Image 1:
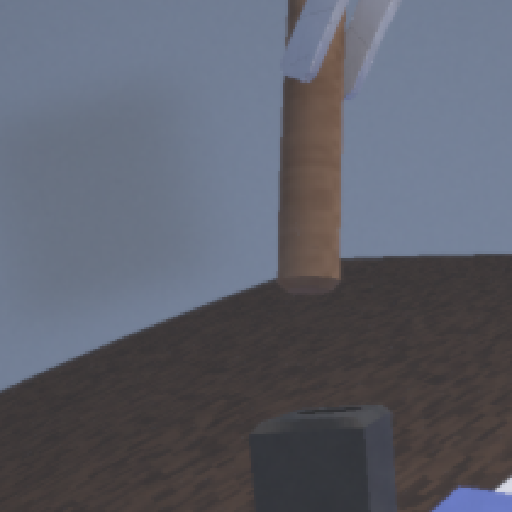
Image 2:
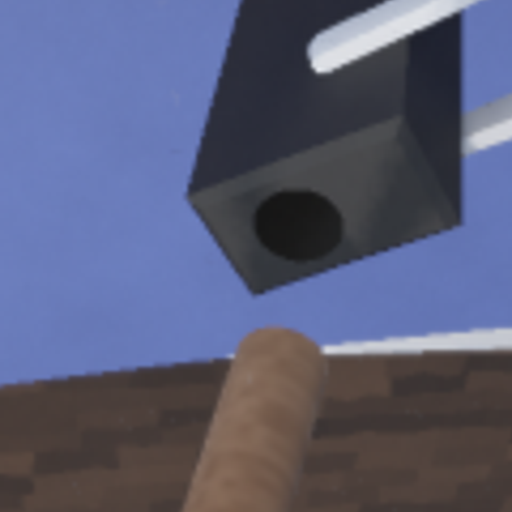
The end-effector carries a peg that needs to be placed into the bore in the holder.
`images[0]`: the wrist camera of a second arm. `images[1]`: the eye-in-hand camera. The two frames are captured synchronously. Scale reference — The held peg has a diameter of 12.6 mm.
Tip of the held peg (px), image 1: (308, 290)
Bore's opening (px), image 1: (329, 410)
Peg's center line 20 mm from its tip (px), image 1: (310, 195)
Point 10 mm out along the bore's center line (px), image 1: (326, 360)
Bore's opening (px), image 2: (298, 226)
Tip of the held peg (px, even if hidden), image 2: (284, 353)
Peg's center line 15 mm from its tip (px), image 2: (260, 432)
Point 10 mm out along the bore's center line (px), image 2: (291, 268)
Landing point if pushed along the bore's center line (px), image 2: (301, 243)
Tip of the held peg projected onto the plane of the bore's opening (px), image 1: (316, 411)
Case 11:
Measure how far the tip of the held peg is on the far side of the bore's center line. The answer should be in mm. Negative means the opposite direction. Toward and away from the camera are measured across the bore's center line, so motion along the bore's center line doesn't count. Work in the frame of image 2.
+3
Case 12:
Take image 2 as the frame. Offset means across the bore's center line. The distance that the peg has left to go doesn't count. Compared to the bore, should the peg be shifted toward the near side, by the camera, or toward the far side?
Toward the near side, 3 mm.
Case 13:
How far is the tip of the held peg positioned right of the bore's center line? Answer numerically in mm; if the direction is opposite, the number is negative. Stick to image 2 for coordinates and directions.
+1
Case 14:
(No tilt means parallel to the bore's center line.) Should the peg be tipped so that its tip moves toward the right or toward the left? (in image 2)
Its tip should move toward the left.
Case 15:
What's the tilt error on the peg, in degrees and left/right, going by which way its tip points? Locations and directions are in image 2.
6° right
